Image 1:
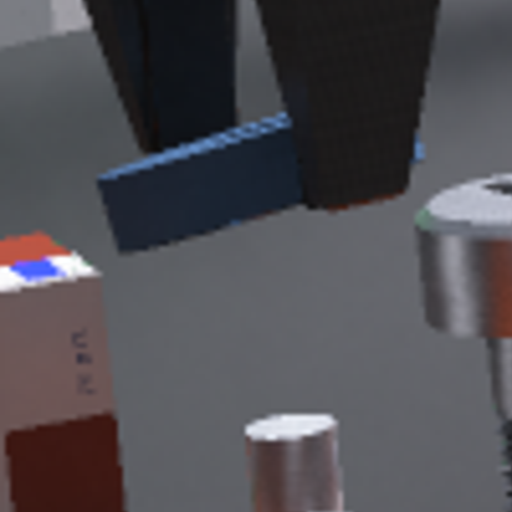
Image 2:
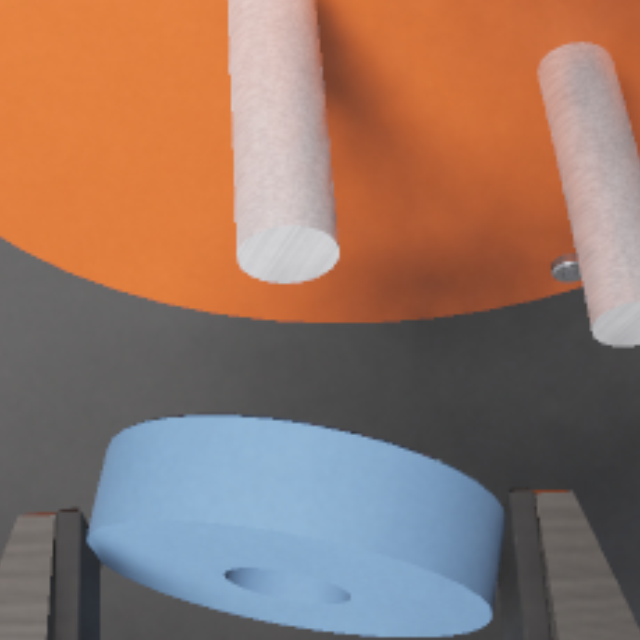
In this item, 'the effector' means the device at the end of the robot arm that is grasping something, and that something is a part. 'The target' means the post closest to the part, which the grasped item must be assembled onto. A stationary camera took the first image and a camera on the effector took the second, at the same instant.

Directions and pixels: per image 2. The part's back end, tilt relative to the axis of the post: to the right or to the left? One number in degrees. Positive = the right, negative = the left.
-13

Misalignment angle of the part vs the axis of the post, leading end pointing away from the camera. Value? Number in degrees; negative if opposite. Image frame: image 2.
-6

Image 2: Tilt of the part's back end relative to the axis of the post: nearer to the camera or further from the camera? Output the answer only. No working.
Further

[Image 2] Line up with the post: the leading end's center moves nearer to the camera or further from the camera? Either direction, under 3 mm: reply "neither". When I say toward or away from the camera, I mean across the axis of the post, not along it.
neither
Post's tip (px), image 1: (289, 426)
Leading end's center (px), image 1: (272, 205)
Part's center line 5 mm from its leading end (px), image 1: (258, 160)
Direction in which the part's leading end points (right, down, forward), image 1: [0.29, 0.96, 0.00]
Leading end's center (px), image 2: (305, 490)
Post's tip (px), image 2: (288, 255)
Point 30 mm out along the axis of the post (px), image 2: (306, 562)
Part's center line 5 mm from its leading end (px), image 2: (294, 548)
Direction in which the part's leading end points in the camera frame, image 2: [0.19, -0.94, 0.30]
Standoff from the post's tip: 23.9 mm
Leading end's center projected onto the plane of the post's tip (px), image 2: (290, 251)
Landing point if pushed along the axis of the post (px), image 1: (295, 425)

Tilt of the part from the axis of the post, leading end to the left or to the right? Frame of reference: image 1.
Right
